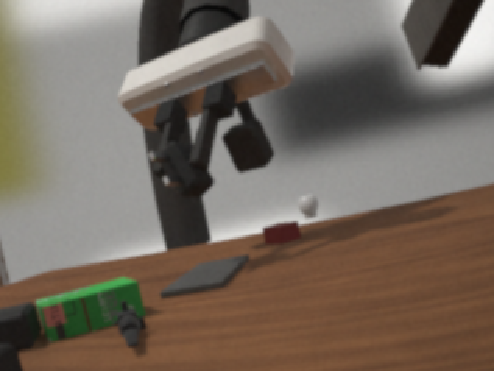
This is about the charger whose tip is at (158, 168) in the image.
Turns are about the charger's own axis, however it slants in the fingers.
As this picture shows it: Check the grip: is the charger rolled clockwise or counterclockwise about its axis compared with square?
Counterclockwise
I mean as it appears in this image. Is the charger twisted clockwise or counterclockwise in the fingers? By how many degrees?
27.1° counterclockwise
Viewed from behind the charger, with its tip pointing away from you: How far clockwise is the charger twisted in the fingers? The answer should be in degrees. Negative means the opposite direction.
27.1
